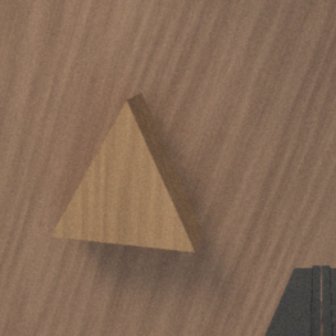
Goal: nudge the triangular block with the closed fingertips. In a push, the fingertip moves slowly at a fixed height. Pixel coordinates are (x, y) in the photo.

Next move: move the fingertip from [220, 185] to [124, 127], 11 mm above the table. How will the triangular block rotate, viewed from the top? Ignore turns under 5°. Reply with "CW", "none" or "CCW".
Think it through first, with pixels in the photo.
In the photo, it goes mostly left.
The center of mass is at [131, 190].
The push's line passes above the center of mass.
Pushing left, above the center of mass, turns it counterclockwise.
Answer: CCW
